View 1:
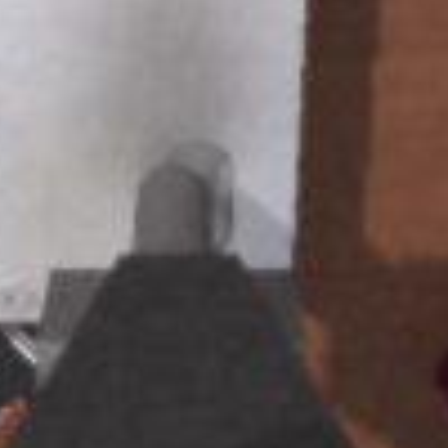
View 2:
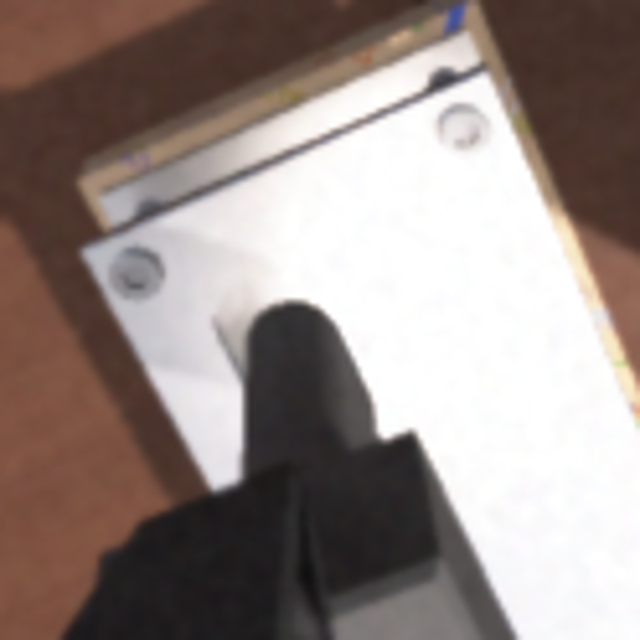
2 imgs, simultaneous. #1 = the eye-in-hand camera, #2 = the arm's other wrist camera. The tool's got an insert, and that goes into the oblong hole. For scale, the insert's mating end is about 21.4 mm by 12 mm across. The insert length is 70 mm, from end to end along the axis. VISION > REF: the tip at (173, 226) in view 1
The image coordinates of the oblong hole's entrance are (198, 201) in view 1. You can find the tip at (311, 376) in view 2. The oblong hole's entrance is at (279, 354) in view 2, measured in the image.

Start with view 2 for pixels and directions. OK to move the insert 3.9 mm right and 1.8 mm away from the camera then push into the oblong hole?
Not yet. That move goes the wrong way. Move the insert 3.9 mm left and 1.8 mm away from the camera. Then slide it straight in.
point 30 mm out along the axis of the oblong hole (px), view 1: (202, 277)
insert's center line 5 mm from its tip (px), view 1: (173, 238)
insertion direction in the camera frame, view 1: [-0.01, -0.52, 0.85]
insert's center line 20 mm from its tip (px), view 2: (316, 459)
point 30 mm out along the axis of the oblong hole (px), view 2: (278, 471)
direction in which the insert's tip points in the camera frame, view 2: [0.02, -0.38, 0.92]
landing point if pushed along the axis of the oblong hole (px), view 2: (309, 340)
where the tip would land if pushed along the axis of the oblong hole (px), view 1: (173, 201)

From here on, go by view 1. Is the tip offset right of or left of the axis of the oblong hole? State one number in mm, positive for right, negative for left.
-4.3
